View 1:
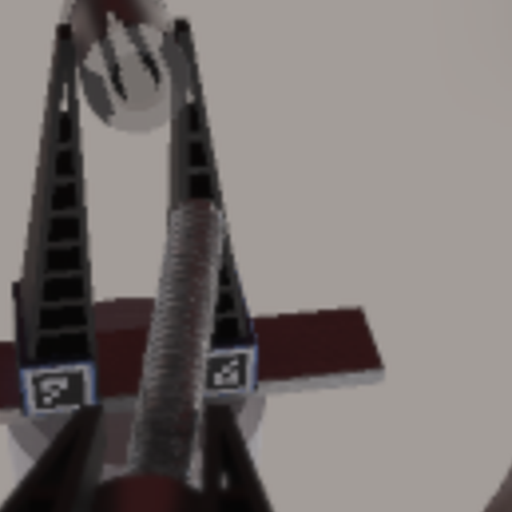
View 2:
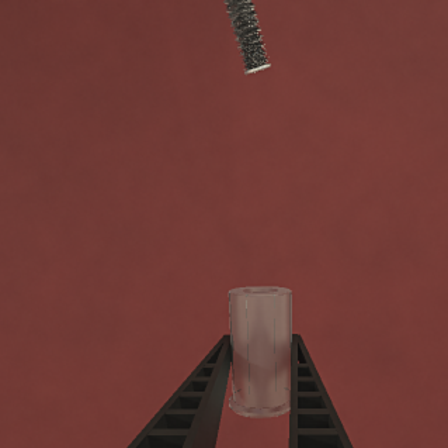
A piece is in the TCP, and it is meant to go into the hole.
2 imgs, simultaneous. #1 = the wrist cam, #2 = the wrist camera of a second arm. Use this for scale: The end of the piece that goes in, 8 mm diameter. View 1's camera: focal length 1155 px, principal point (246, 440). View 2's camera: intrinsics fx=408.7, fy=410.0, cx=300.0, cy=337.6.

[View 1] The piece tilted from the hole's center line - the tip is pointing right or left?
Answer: Right
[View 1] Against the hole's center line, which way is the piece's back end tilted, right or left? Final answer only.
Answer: Left
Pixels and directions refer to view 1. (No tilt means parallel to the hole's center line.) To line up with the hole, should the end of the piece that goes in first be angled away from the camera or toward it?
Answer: away
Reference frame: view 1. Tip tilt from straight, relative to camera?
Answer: 13° toward the camera.
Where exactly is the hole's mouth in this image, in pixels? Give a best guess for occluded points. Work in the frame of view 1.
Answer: (137, 80)
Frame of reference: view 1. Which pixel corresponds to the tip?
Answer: (197, 220)
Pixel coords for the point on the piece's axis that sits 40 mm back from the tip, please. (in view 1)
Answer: (163, 446)
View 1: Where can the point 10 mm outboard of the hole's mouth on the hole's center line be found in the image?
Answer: (144, 97)
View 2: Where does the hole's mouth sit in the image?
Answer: (260, 290)
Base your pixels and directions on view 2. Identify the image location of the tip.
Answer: (258, 71)
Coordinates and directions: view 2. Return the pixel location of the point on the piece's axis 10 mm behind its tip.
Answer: (245, 26)
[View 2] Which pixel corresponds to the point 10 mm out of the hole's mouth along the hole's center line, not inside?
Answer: (259, 258)
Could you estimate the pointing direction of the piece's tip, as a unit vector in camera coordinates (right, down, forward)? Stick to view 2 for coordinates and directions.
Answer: [0.26, 0.80, 0.54]
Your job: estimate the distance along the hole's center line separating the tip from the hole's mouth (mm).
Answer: 60 mm
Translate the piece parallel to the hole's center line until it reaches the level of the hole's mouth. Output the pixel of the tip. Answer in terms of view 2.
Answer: (263, 291)
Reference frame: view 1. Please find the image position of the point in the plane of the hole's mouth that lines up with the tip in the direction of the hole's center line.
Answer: (143, 89)
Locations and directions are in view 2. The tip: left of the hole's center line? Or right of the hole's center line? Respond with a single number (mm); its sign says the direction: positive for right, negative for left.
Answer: 1
